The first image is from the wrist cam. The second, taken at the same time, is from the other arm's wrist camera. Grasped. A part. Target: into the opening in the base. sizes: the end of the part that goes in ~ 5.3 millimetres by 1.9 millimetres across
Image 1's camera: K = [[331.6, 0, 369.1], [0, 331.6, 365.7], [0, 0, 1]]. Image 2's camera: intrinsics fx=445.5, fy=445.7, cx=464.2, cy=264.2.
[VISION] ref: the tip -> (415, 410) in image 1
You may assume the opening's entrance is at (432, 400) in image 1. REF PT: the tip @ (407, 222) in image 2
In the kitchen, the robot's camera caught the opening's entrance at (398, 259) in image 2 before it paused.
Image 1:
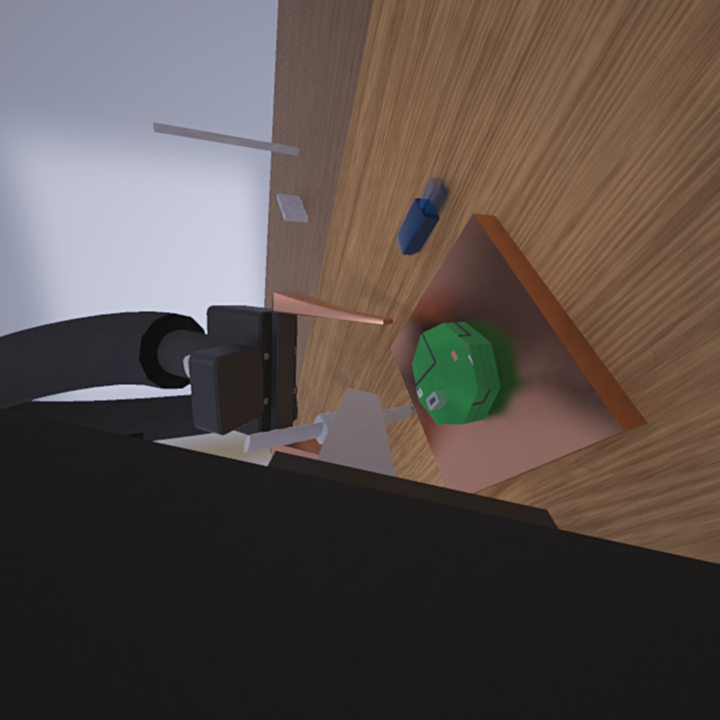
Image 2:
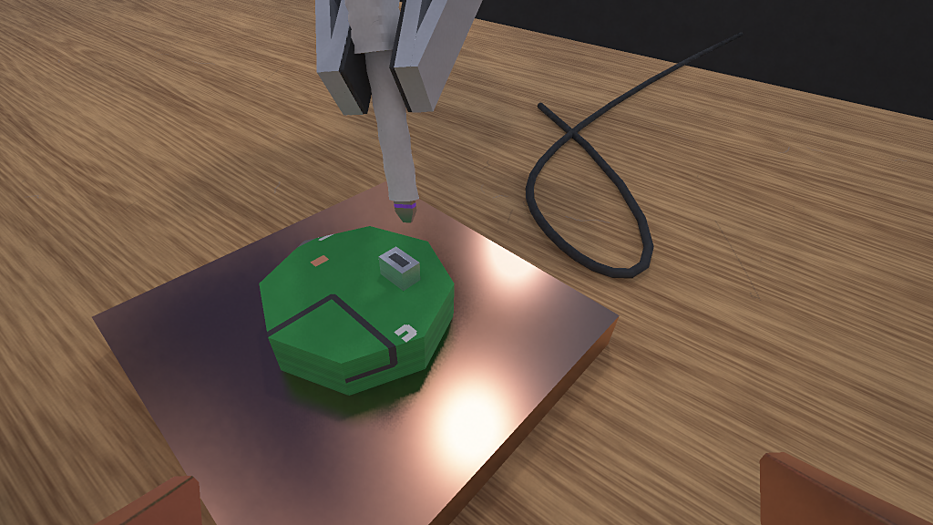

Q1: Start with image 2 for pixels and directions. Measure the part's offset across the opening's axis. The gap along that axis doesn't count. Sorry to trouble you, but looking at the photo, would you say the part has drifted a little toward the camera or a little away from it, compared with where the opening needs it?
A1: away

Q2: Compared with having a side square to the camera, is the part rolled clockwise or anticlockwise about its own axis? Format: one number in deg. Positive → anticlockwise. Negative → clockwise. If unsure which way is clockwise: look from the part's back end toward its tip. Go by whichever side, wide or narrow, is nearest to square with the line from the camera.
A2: -35

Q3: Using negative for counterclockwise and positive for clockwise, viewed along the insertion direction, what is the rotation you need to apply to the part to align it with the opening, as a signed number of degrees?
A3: +18°

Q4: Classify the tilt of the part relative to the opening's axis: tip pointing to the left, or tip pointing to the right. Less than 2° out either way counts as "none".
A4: Right

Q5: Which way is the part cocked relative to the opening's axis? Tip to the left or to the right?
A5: Right

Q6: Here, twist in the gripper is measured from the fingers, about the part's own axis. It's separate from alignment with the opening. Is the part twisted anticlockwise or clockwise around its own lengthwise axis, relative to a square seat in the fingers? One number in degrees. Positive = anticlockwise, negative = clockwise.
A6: -15

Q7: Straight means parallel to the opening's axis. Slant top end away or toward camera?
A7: toward
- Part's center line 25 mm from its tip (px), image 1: (376, 418)
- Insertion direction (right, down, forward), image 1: [0.90, -0.10, 0.41]
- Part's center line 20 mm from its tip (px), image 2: (395, 142)
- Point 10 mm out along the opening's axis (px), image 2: (396, 229)
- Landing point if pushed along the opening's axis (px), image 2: (409, 255)
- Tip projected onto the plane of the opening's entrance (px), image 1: (434, 407)
